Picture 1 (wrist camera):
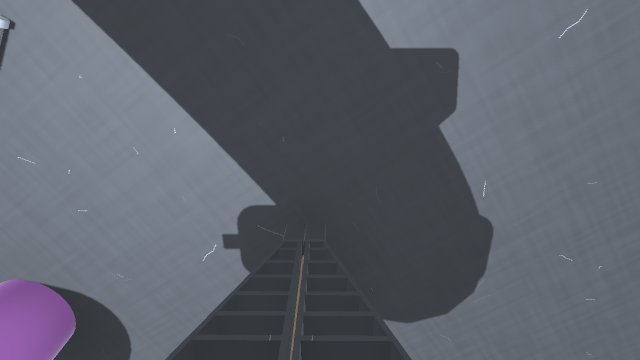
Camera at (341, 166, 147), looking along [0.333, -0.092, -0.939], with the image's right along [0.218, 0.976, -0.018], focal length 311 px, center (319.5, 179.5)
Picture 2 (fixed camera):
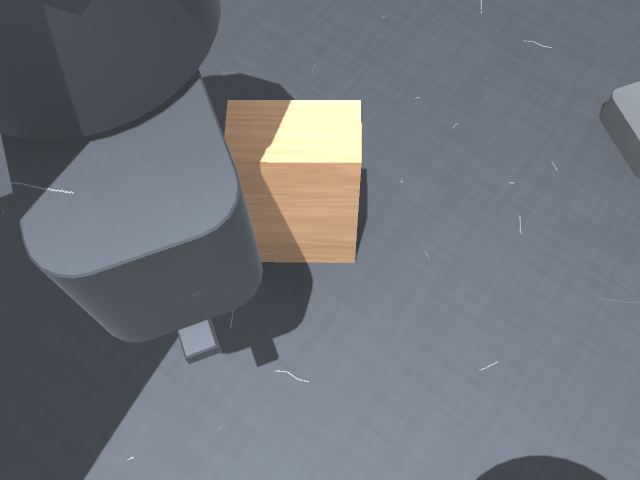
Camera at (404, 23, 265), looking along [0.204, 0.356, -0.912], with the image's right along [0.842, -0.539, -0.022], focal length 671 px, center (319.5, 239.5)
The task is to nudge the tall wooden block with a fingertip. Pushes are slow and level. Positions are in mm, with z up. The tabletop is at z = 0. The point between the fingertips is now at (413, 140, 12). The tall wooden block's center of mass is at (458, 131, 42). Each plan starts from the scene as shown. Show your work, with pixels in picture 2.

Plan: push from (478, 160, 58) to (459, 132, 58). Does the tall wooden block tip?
Center of mass: (299, 191)
Path: (301, 88) to (298, 164)
The push is 58 mm up, and the edge of the base is 12 mm past the center of mass.
Tipping takes table friction over about 0.2, and most tables have more.
Answer: Yes

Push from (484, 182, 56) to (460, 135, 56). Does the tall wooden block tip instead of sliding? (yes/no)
Center of mass: (299, 191)
Path: (284, 46) to (294, 161)
The push is 56 mm up, and the edge of the base is 12 mm past the center of mass.
Tipping takes table friction over about 0.2, and most tables have more.
Answer: yes
